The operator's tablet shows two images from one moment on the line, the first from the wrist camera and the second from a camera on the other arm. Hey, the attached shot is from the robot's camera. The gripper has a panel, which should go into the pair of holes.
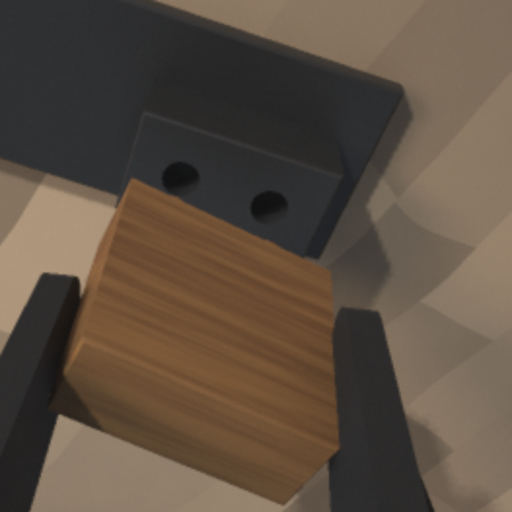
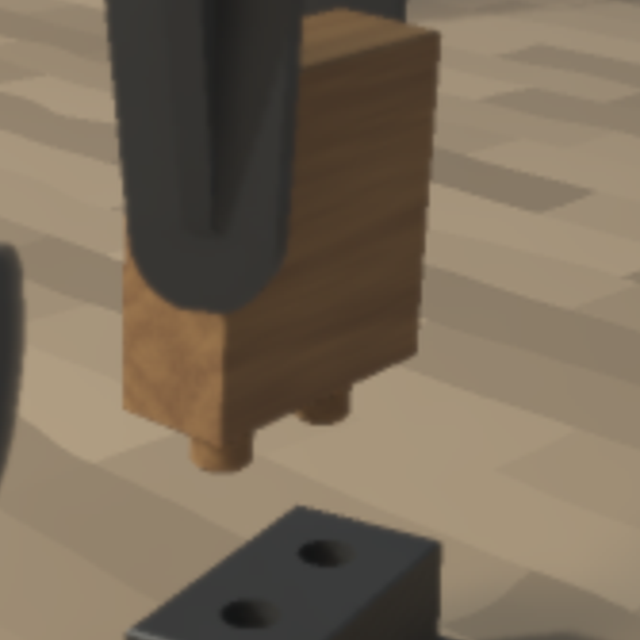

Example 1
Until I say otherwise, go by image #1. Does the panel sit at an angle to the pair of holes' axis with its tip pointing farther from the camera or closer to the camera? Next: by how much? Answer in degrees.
3 degrees closer
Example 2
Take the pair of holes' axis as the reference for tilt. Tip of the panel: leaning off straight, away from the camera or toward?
Toward
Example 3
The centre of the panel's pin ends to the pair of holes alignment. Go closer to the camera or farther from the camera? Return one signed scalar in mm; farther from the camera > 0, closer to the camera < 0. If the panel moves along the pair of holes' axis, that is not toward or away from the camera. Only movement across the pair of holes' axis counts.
+1.9
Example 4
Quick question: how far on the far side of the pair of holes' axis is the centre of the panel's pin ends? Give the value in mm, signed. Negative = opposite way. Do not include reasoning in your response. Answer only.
-1.9
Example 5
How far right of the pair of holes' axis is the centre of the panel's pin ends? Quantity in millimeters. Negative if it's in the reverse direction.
-0.7
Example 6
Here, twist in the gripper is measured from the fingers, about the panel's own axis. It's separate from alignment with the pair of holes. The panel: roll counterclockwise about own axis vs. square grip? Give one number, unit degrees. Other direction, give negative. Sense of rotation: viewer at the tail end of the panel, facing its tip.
-22
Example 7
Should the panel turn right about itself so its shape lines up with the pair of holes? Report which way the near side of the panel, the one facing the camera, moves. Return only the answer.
No
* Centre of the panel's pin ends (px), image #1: [216, 233]
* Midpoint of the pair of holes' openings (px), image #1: [225, 193]
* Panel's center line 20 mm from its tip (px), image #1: [206, 311]
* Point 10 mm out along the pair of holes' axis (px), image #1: [222, 221]
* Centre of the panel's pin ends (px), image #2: [272, 438]
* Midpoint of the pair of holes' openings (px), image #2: [290, 582]
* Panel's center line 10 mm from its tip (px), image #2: [276, 351]
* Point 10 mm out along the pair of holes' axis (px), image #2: [290, 500]
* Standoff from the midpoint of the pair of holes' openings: 17.4 mm
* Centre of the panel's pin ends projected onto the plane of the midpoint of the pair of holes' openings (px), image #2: [272, 583]
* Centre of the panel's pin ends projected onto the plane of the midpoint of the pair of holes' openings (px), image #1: [222, 183]
